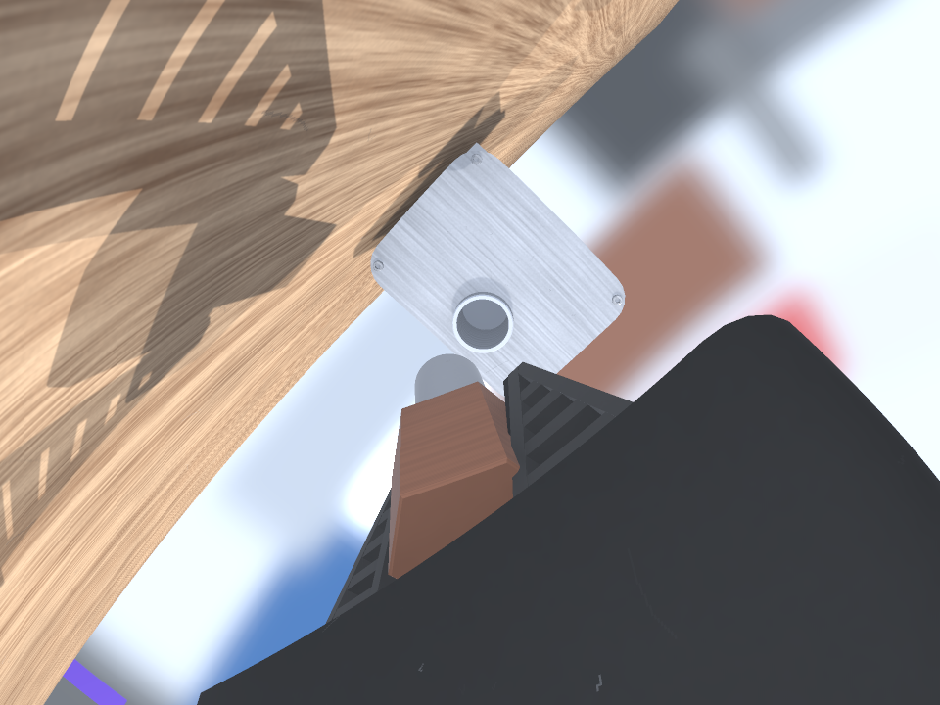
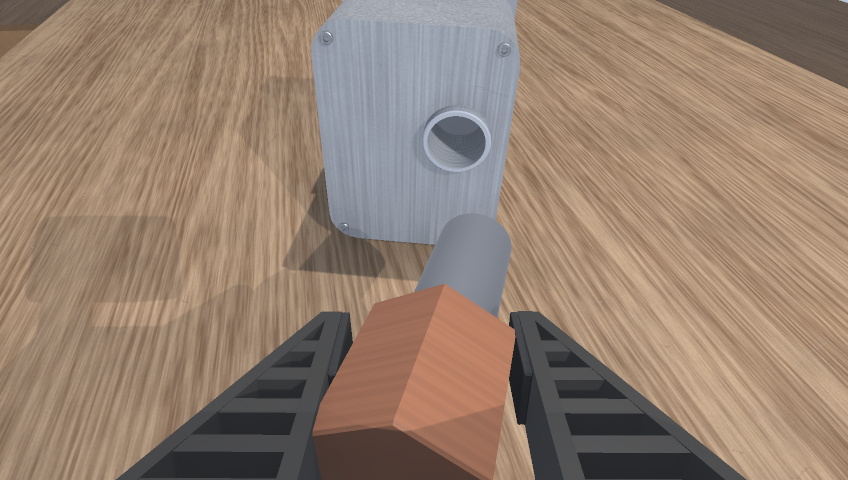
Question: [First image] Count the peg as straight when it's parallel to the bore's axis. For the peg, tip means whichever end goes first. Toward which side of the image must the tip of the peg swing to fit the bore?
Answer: Right

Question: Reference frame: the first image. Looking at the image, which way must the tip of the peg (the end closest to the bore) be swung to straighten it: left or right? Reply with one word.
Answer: right

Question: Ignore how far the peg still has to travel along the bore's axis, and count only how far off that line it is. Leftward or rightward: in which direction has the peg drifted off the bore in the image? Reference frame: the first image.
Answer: Leftward

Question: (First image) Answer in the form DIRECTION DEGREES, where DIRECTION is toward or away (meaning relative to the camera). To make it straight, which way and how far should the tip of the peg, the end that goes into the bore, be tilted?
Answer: toward 5

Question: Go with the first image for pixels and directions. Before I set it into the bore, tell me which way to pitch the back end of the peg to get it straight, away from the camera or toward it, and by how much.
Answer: Away from the camera by 5°

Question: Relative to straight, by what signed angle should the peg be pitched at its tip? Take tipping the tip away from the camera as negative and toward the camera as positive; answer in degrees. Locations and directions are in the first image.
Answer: +5°

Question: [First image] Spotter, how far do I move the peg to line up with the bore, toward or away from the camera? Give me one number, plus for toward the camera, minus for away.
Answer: +5 mm

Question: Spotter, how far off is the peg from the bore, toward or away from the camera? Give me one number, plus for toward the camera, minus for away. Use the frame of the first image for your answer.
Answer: -5 mm
